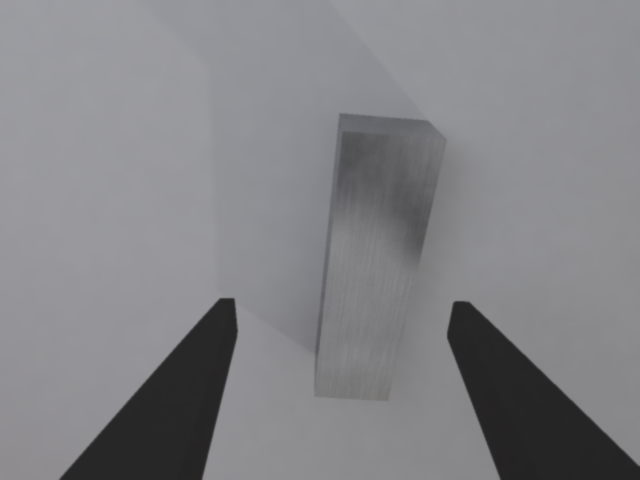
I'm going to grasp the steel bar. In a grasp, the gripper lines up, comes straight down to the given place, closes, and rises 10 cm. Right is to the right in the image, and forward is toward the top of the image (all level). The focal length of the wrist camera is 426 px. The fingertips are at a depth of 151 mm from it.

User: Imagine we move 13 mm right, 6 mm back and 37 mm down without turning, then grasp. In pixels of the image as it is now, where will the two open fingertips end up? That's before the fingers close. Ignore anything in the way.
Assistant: (280, 273) and (454, 275)

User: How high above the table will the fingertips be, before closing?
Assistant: 14 mm

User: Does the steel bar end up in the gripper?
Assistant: Yes

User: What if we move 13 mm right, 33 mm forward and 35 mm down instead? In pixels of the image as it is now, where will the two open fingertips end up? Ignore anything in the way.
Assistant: (276, 191) and (470, 194)

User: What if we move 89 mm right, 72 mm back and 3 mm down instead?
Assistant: (454, 439) and (625, 440)

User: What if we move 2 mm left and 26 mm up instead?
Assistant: (215, 368) and (466, 371)

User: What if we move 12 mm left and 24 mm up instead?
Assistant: (182, 365) and (431, 369)
